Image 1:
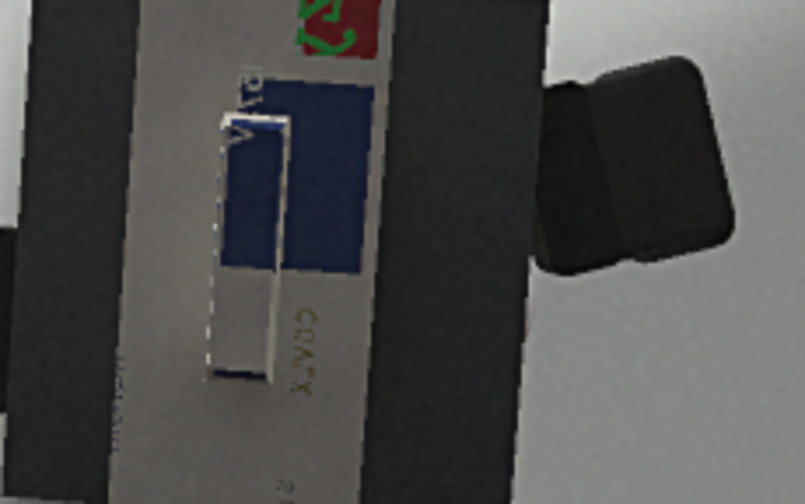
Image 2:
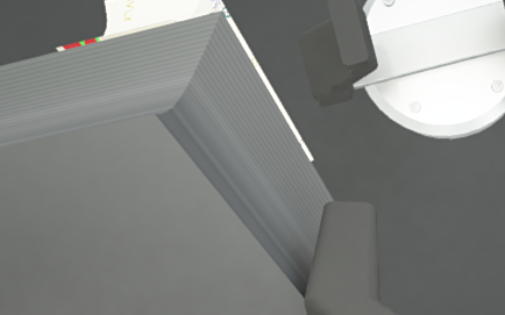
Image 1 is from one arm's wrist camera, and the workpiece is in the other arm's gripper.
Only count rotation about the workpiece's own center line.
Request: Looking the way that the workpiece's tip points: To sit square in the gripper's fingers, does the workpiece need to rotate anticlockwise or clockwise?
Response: Clockwise

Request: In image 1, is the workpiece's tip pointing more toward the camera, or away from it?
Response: Toward
